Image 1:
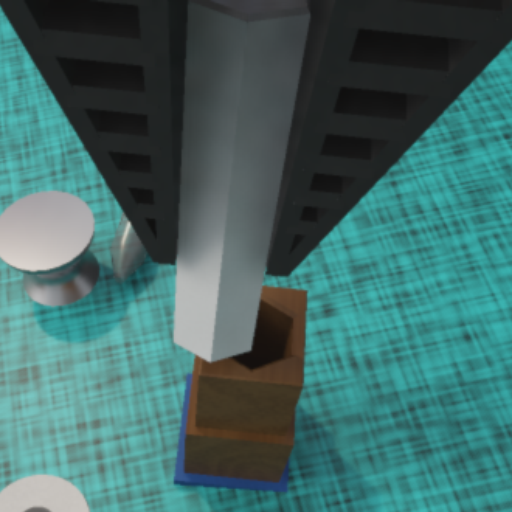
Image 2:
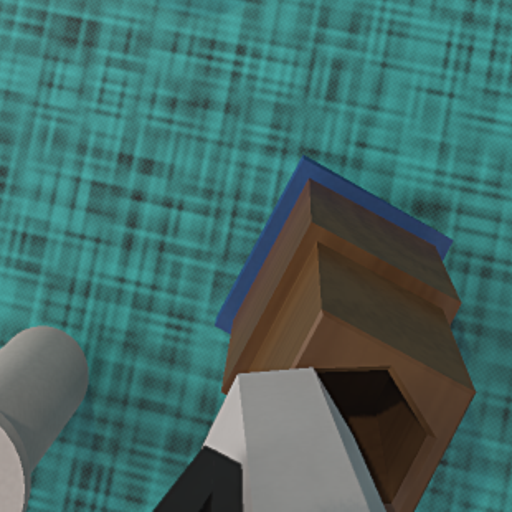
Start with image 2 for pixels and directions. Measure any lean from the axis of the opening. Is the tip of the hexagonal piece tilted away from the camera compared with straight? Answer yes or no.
yes
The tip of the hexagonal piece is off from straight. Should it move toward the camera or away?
toward
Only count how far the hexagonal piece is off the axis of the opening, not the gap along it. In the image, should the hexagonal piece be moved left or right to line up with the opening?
Right
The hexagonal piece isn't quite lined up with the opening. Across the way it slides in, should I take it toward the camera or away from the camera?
away
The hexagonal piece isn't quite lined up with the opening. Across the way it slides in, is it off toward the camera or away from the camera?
toward
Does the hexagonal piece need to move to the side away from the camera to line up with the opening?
Yes
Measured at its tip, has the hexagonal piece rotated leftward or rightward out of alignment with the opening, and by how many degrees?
Leftward, 6°
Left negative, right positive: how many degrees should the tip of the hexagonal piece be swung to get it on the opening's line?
6°
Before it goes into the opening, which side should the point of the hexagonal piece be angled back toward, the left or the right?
It should be angled back toward the right.
